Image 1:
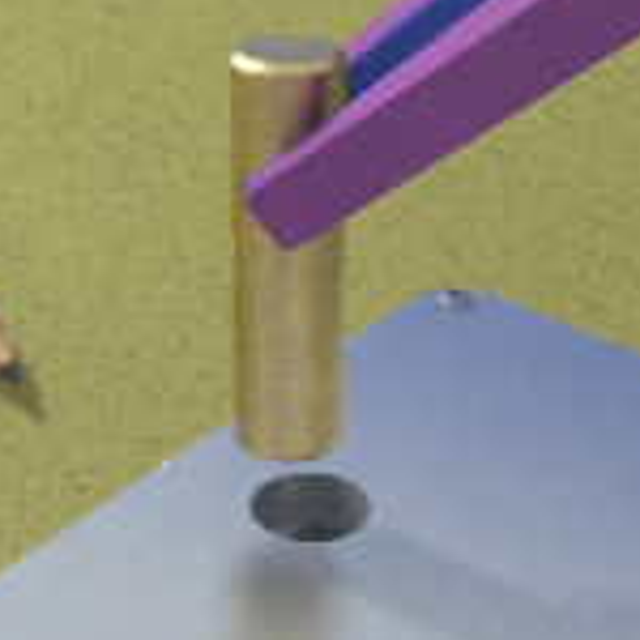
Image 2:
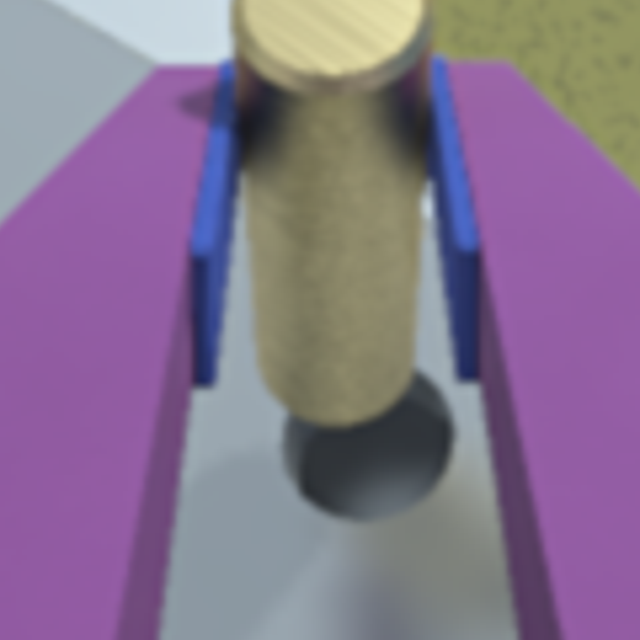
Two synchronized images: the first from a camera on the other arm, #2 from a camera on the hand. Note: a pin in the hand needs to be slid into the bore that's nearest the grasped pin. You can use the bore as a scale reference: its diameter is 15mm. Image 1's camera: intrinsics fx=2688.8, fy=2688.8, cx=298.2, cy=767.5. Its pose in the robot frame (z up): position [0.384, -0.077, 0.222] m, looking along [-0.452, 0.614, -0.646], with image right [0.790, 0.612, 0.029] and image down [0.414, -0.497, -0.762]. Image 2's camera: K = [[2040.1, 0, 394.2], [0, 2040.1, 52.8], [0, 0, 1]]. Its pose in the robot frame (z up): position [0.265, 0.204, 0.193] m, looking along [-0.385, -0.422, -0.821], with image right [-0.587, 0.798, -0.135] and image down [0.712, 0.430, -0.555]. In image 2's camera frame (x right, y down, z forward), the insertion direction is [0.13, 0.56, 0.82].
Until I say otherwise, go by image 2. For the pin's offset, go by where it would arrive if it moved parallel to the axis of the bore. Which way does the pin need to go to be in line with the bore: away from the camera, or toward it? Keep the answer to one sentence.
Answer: It needs to go toward the camera.

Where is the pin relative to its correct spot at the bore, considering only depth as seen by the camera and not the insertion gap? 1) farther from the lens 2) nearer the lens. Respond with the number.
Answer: 1

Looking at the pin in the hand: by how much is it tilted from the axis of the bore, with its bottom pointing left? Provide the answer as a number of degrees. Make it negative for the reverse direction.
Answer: 9

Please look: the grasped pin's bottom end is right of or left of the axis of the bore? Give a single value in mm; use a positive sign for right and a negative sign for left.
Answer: 0
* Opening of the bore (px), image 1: [310, 506]
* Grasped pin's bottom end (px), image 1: [288, 442]
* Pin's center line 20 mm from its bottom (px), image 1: [288, 284]
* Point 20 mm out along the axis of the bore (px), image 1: [315, 366]
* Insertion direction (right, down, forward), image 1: [-0.03, 0.76, 0.65]
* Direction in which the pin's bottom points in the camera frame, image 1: [0.00, 0.85, 0.52]
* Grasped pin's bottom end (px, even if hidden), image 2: [336, 356]
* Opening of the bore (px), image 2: [367, 437]
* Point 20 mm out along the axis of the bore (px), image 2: [329, 333]
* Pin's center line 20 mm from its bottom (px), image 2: [334, 229]
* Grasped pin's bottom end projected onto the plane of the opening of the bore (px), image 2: [354, 407]
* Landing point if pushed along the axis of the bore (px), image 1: [286, 511]
